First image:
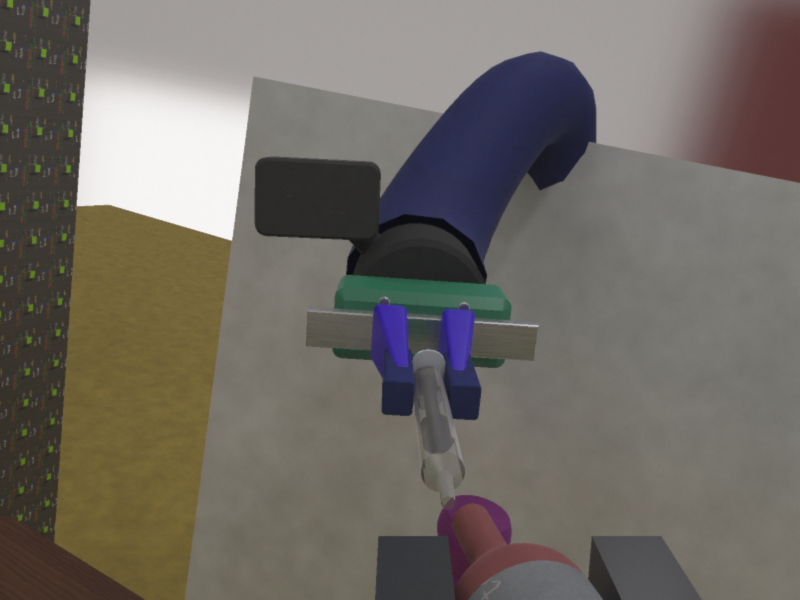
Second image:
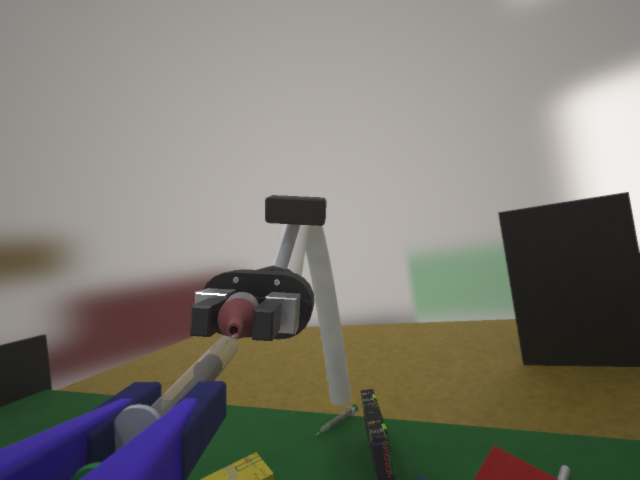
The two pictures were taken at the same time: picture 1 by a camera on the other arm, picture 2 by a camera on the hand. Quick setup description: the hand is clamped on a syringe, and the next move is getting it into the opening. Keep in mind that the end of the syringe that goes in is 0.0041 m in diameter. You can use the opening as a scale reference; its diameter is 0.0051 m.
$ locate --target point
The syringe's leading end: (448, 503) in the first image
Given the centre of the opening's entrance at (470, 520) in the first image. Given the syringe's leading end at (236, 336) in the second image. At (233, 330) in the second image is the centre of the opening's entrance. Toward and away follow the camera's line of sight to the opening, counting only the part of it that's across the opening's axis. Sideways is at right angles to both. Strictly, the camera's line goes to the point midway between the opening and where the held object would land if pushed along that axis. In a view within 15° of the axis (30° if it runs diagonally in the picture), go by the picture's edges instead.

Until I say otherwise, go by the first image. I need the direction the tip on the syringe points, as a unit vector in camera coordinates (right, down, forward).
[0.01, 0.20, -0.98]
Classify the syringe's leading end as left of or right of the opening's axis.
Left
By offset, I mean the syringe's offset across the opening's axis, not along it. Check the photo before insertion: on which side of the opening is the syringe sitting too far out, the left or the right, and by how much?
The left, 2 mm
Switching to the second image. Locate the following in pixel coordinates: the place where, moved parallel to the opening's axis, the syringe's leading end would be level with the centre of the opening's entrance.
(237, 332)
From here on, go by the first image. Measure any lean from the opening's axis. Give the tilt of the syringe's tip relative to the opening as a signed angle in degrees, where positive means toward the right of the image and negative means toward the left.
-8.5°
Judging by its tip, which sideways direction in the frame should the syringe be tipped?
Right
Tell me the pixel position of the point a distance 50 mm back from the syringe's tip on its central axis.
(434, 420)
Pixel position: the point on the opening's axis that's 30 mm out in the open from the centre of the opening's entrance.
(434, 455)
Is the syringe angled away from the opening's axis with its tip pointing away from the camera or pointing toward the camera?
Toward
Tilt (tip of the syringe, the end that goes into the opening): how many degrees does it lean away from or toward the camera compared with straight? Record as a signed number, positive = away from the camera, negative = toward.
-7.7°
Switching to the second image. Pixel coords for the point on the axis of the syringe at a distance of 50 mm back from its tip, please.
(198, 380)
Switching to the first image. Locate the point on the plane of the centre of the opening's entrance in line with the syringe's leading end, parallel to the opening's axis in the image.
(459, 525)
